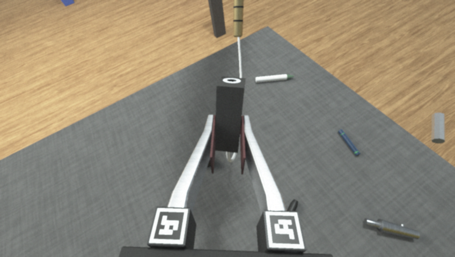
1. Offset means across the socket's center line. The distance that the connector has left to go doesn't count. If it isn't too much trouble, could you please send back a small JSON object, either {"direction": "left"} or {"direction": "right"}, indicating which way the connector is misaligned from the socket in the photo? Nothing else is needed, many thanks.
{"direction": "right"}
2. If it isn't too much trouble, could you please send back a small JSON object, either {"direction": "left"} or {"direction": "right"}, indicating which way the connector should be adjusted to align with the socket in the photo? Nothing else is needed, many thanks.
{"direction": "left"}
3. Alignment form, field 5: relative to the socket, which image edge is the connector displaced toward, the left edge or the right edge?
Right edge
